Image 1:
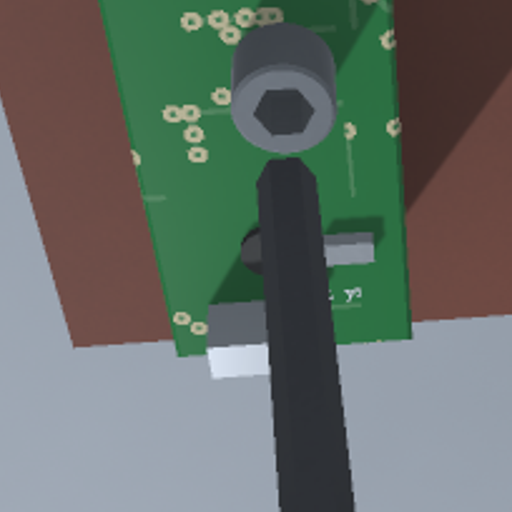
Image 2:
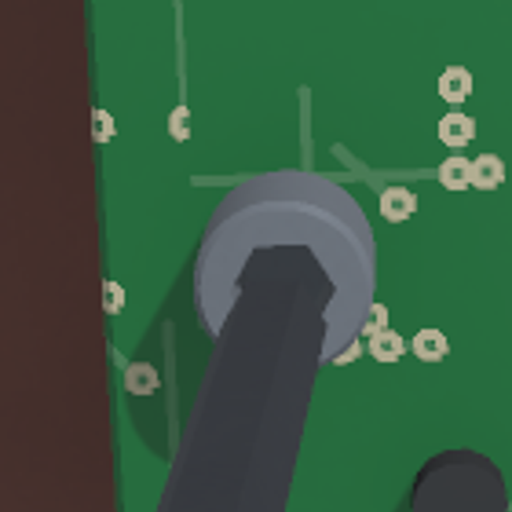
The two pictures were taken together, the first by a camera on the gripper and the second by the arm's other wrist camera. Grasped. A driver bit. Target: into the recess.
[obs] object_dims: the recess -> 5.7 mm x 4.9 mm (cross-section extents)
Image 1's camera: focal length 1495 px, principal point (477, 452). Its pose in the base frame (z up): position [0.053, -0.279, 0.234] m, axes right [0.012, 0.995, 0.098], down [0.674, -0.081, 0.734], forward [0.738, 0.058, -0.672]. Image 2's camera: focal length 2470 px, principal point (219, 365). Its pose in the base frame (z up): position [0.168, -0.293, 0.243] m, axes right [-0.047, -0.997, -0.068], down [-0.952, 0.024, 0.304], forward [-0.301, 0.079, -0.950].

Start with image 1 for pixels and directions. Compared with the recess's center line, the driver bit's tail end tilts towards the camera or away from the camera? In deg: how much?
towards, 1 deg
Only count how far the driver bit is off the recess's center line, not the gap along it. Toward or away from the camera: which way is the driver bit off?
Away from the camera
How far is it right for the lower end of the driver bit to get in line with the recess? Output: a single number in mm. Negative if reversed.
0.0
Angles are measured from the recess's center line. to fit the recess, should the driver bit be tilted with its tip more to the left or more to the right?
right
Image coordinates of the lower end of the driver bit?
(286, 177)
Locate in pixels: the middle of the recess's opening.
(284, 112)
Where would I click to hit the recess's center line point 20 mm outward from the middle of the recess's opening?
(287, 252)
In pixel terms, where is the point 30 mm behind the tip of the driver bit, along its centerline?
(308, 414)
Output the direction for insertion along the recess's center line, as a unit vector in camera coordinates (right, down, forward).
[-0.10, -0.73, 0.67]
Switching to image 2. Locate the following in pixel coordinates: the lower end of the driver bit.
(275, 322)
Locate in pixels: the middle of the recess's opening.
(283, 290)
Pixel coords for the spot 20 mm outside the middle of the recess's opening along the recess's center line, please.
(263, 411)
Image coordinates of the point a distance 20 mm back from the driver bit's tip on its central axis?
(232, 469)
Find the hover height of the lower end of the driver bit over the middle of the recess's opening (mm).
8.7 mm
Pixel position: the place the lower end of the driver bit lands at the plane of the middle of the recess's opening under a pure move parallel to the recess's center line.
(283, 275)
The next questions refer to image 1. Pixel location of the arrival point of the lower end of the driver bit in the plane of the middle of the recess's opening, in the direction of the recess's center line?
(284, 120)
